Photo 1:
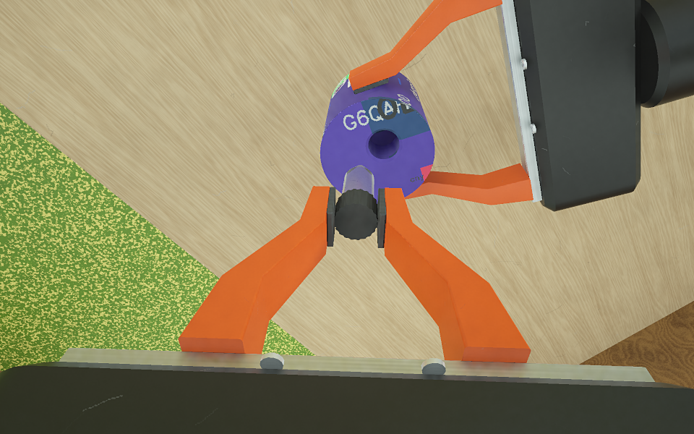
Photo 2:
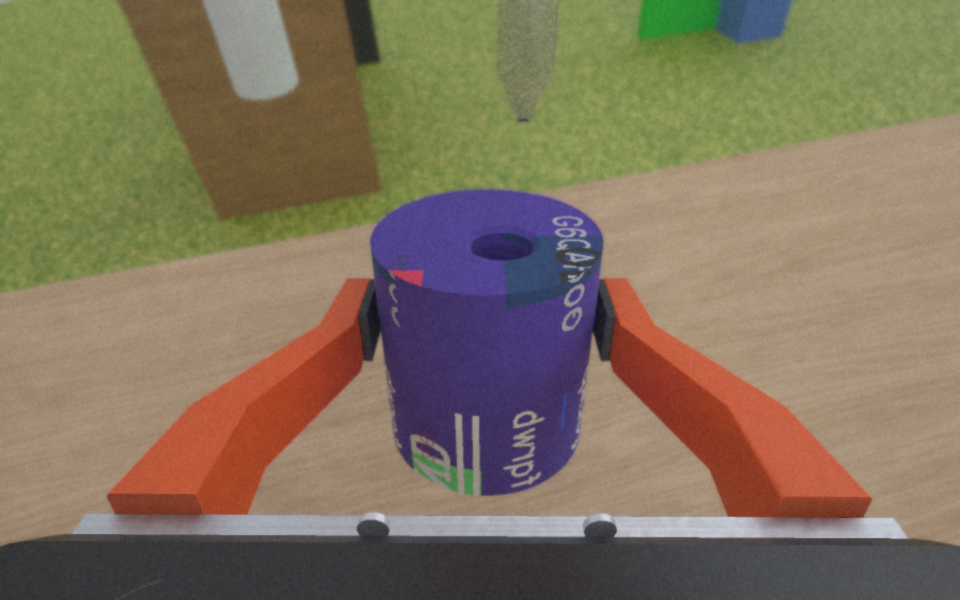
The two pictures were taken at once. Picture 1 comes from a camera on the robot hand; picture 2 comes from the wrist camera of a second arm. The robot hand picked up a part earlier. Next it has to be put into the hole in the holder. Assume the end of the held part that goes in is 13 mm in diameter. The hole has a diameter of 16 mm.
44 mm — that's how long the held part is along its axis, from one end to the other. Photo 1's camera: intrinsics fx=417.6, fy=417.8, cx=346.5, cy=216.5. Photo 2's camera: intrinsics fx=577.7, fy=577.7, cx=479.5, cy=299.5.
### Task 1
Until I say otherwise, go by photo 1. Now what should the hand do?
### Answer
Move the part 12 mm right and 2 mm farther from the camera. Then push it straight in.

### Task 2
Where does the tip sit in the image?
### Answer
[360, 168]

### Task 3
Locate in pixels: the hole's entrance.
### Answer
[383, 146]

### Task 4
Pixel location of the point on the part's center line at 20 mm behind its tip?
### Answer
[358, 189]

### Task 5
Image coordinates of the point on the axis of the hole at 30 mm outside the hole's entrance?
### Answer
[386, 173]

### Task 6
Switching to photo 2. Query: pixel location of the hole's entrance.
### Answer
[502, 242]

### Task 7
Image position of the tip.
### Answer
[523, 120]

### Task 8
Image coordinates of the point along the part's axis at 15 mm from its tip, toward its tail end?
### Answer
[526, 52]

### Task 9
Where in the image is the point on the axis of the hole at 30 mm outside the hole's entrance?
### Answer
[504, 120]

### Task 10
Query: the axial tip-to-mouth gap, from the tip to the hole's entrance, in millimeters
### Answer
27

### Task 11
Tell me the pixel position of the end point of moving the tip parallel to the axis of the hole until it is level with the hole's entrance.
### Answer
[519, 223]

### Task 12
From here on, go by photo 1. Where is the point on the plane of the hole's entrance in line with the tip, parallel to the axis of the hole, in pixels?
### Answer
[360, 144]

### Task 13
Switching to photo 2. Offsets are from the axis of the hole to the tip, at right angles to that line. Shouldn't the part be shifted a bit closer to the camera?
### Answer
Yes

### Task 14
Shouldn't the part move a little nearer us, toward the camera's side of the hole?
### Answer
Yes
